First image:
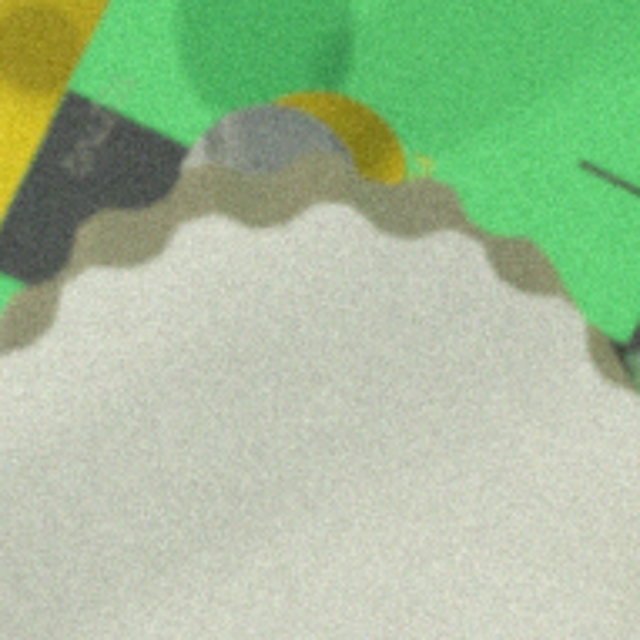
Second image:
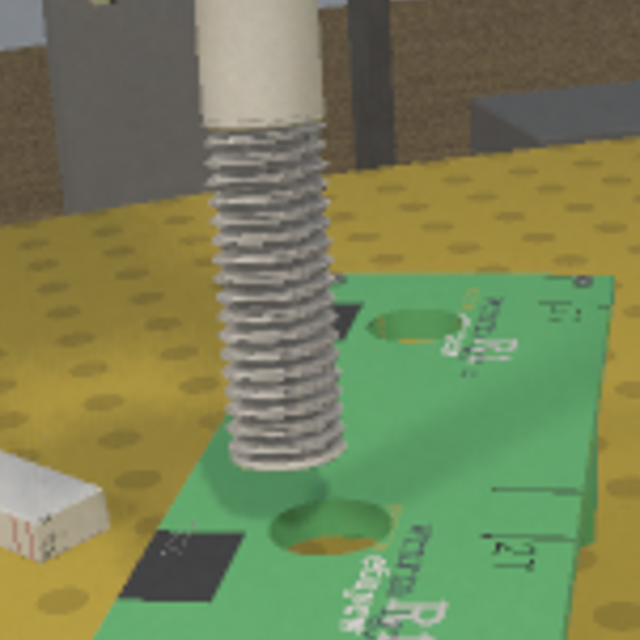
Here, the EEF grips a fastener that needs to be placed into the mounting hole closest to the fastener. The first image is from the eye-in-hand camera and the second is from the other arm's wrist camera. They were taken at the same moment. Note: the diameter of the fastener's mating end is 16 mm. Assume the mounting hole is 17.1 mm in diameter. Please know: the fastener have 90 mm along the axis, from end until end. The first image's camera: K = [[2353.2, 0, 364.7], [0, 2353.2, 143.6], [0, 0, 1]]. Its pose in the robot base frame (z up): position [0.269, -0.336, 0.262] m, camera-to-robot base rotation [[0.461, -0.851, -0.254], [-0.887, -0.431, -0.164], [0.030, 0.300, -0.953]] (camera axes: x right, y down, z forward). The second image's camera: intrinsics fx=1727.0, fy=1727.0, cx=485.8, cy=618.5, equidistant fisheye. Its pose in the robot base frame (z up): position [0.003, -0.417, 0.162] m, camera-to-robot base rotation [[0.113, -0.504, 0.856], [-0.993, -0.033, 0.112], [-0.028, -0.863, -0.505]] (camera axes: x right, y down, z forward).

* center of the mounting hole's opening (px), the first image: (316, 179)
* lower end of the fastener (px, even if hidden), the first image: (268, 189)
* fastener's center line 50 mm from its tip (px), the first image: (283, 348)
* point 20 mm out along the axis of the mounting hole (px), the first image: (318, 253)
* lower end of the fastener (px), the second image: (288, 455)
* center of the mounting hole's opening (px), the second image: (330, 526)
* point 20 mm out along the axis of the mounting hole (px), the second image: (319, 392)
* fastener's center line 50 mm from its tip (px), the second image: (261, 85)
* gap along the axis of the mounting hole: 11 mm
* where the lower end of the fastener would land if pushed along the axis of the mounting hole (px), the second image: (294, 524)
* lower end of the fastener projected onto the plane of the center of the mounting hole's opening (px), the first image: (269, 152)
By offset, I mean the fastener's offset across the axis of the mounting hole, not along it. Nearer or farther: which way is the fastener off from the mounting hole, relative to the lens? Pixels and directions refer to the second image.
Farther
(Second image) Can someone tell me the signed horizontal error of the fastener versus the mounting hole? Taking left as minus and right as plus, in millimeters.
-5 mm
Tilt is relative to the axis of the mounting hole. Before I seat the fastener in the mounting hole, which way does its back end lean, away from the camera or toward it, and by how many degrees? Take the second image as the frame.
Away from the camera, by 6 degrees.
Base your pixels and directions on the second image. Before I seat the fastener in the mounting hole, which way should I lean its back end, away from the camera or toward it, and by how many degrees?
Toward the camera, by 6 degrees.
